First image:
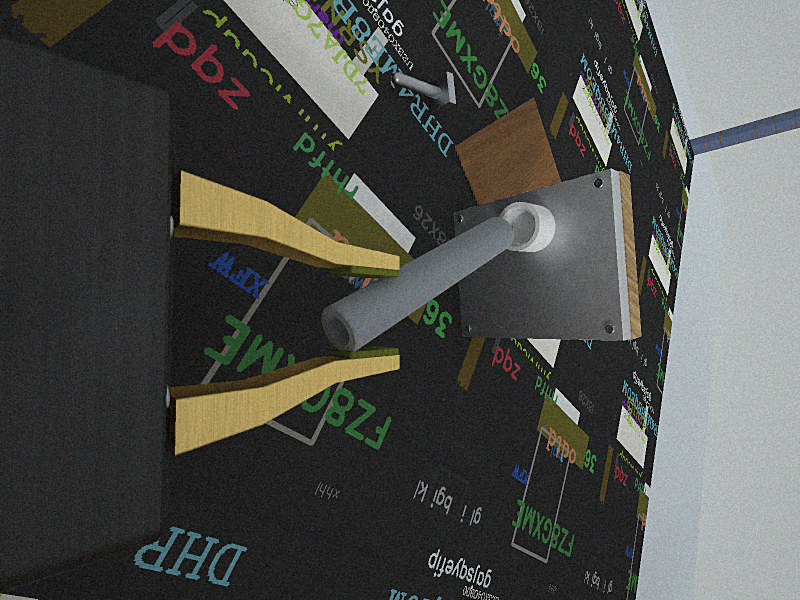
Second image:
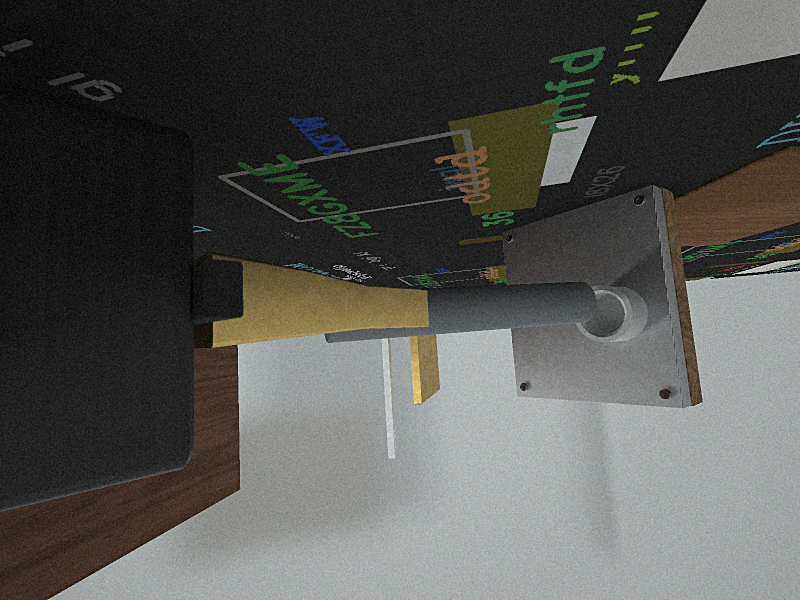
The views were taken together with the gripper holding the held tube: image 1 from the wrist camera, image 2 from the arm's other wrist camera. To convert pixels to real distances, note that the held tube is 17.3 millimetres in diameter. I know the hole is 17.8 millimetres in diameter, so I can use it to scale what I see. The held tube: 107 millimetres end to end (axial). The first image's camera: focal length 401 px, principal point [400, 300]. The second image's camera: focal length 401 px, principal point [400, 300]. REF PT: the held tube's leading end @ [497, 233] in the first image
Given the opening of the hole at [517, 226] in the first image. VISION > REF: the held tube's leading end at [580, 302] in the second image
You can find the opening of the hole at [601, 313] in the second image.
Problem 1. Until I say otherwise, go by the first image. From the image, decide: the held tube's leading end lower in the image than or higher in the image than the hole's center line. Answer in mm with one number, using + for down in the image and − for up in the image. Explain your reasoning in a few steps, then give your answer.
Tip at [497, 233], hole at [517, 226]
Gap along the axis ≈ 9.8 mm
Pushed straight in, it lands at [508, 235]
Its miss has a component of 9.6 px down in the image
Scale that way ≈ 2.0 px/mm
Offset = 9.6 / 2.0 = 4.8 mm
So: 4.8

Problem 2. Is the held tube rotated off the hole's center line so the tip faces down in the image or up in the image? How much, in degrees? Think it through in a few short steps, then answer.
Tip at [497, 233]
50 mm back along its center line: [439, 269]
If it were straight, that would be at [428, 226]
The difference has a component of 41.3 px down in the image
At about 2.42 px/mm, that's 41.3 / 2.42 = 17.1 mm
Its tail end leans asin(17.1 / 50) = 20° that way, so its tip points up in the image
So: Up, 20°

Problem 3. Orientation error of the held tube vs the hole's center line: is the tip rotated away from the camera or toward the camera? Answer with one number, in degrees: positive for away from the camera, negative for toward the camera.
8

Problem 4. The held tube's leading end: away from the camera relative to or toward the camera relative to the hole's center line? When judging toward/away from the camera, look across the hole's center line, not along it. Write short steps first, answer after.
The first image: tip at [497, 233], hole at [517, 226]
The second image: tip at [580, 302], hole at [601, 313]
Let g be the gap along the axis, d the offset away from the first image's camera, and s the offset downward in the first image
s ≈ 4.8 mm
In the first image it looks 8.5 mm out along the axis: 0.53 g + 0.85 d - 0.02 s = 8.5
In the second image it looks -4.9 mm across the axis (down is positive): -0.98 d - 0.19 s = -4.9
Solving: g = 9.7 mm, d = 4.1 mm
So: Away
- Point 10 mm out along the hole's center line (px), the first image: [506, 225]
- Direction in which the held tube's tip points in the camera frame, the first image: [0.65, -0.40, 0.65]
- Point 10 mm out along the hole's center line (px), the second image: [590, 313]
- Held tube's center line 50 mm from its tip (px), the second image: [474, 308]
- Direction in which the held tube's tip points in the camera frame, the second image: [0.95, -0.05, 0.30]
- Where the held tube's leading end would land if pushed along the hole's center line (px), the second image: [592, 302]
